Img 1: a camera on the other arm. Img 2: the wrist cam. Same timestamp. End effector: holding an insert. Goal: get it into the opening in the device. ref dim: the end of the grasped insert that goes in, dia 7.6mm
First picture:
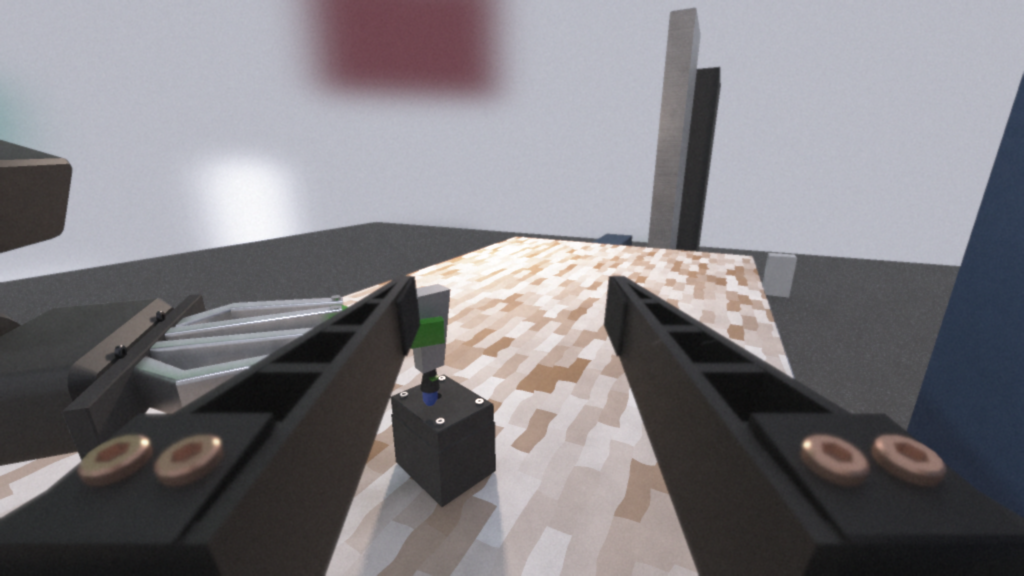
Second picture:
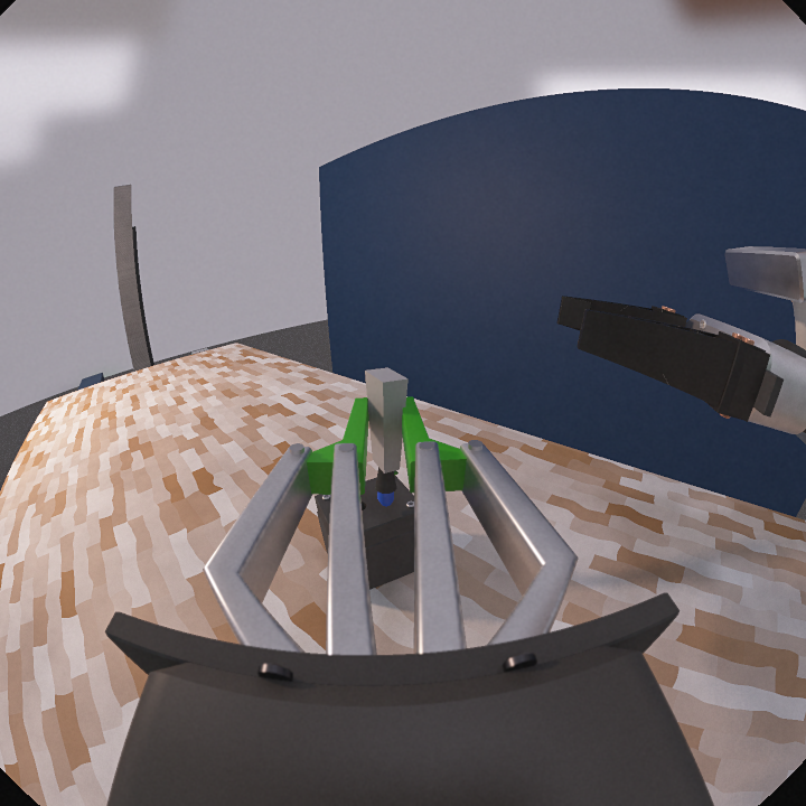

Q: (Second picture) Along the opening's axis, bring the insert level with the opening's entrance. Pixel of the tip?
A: [386, 510]

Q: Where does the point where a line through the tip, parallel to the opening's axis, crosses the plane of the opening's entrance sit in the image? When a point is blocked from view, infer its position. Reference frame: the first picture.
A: [430, 411]

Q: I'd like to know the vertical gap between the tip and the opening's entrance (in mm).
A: 5.0

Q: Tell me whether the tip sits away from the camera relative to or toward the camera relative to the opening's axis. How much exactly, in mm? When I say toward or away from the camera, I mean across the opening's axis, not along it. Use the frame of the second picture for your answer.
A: 5.8 mm toward

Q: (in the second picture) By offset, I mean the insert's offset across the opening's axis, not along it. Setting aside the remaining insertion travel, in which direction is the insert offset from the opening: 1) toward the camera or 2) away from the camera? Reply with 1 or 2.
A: 1

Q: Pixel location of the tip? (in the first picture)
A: [430, 403]

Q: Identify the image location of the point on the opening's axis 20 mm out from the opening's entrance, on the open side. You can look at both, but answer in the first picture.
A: [432, 364]

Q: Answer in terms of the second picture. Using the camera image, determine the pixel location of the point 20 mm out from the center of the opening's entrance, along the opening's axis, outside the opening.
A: [354, 473]

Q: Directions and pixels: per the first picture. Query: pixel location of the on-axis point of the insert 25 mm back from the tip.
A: [429, 361]

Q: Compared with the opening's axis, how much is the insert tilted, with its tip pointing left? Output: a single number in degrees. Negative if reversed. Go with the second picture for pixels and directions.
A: +3

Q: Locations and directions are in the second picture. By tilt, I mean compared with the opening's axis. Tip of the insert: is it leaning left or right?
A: Left.

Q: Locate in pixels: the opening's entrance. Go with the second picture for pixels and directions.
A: [358, 506]

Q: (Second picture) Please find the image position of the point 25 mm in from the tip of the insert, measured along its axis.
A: [385, 458]

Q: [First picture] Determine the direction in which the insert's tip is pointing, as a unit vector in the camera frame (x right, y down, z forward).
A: [-0.05, 0.94, 0.32]

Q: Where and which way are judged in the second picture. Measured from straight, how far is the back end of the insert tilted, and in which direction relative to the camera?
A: 2°, away from the camera

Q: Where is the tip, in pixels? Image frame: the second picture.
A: [386, 503]

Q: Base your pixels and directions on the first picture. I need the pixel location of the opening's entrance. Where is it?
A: [434, 396]

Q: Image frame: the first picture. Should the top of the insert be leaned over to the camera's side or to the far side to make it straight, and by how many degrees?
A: To the far side, 3 degrees.

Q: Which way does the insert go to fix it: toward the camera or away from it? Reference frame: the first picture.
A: Away from the camera, 14.5 mm.

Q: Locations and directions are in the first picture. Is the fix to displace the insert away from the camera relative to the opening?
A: Yes
